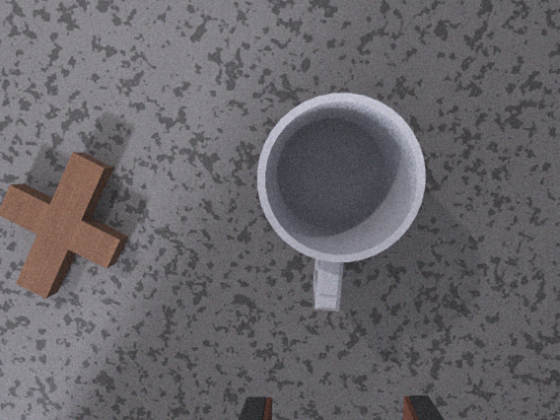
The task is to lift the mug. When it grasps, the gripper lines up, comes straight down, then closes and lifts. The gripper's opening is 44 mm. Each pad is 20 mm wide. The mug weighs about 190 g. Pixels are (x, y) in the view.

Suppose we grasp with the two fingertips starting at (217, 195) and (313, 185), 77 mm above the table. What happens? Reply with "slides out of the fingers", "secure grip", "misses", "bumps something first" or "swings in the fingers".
secure grip
